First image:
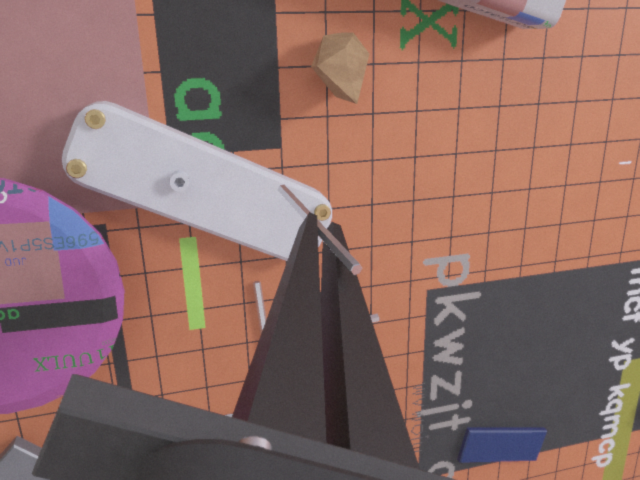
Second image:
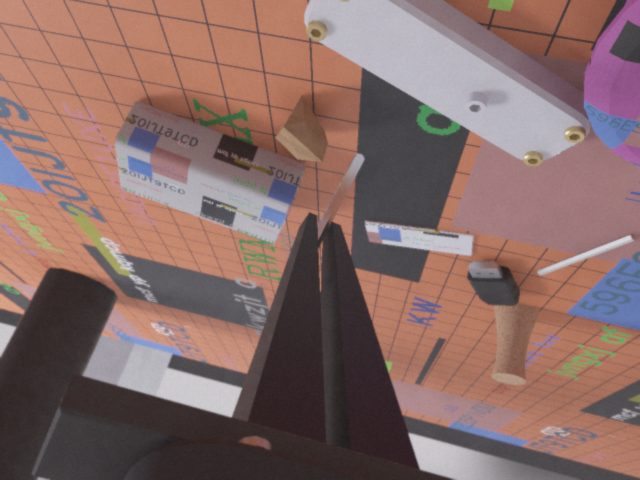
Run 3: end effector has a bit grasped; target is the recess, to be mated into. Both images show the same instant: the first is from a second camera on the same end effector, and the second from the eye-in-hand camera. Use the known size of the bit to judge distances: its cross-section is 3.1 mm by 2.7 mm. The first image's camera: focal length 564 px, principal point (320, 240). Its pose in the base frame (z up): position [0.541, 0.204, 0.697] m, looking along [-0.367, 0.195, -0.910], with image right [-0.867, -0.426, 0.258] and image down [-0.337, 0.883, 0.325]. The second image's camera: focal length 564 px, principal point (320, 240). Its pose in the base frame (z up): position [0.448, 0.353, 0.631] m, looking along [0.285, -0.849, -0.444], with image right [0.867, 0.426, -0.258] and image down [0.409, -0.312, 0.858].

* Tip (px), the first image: (282, 188)
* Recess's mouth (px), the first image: (179, 182)
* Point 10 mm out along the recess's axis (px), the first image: (180, 189)
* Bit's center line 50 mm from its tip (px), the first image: (355, 268)
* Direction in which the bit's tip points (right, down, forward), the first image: [-0.39, -0.43, 0.81]
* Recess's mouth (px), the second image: (475, 108)
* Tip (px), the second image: (359, 156)
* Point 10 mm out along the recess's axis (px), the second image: (470, 134)
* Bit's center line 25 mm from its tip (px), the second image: (326, 221)
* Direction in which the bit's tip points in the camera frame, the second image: [0.39, -0.75, 0.54]
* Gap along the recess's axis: 2.44 cm
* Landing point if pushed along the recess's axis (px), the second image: (377, 93)
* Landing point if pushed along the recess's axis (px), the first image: (267, 171)

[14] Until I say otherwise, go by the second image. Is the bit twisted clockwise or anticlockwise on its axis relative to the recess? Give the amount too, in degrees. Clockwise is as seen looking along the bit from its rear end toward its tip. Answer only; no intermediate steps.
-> 0°

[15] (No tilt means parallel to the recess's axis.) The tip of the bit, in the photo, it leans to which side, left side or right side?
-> right

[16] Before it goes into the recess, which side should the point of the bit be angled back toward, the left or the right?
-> It should be angled back toward the left.

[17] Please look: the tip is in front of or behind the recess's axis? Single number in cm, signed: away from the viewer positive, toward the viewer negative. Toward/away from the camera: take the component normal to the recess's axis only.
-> +0.18

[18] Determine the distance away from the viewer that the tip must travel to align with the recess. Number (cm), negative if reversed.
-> -0.18

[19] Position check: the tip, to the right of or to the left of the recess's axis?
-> Left

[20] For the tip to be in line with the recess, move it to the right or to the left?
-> Right

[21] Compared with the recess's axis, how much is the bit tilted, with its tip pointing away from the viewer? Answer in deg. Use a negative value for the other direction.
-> +8
